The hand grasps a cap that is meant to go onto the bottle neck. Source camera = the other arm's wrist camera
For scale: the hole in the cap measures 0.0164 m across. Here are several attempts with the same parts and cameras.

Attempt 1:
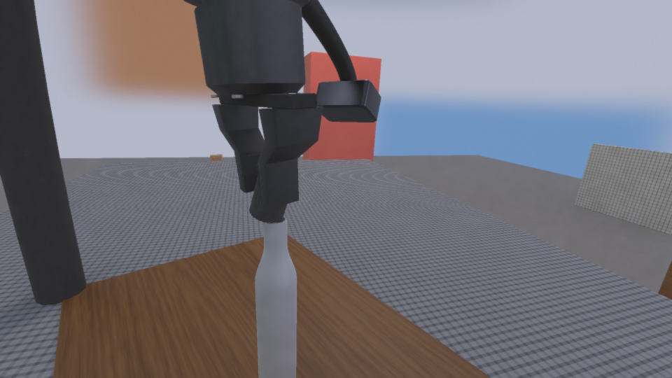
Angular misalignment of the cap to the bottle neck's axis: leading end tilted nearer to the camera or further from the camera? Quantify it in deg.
13 degrees further
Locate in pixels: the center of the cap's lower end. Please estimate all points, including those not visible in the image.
(266, 212)
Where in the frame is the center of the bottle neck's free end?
(275, 219)
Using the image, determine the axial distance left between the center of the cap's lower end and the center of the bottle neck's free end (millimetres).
3.7

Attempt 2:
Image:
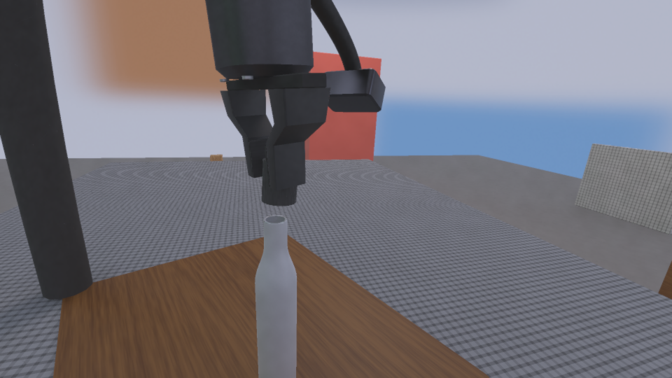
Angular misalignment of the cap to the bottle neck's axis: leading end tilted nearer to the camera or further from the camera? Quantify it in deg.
2 degrees nearer
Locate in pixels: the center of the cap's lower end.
(279, 200)
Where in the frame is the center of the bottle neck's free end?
(275, 219)
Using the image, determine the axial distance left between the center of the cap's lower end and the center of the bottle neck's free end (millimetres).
11.8
